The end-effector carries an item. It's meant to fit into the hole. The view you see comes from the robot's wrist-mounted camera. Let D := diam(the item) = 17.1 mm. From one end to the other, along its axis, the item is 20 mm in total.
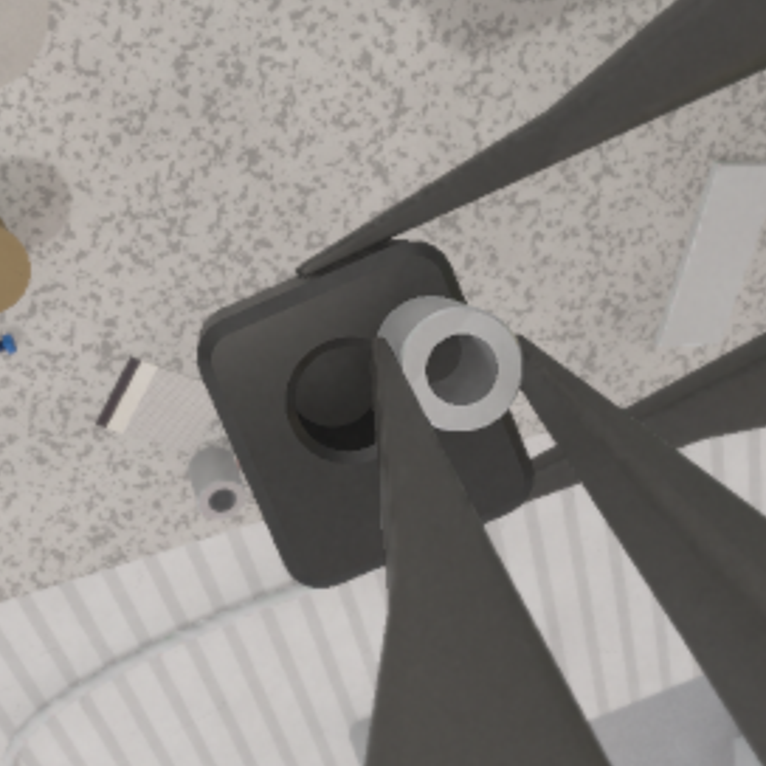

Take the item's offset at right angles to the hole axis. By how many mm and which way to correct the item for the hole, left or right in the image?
11.0 mm left
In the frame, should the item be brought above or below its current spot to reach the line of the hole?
Below
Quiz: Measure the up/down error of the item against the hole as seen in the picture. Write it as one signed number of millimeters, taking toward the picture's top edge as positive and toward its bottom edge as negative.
+9.3 mm
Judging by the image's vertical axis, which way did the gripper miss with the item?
Up
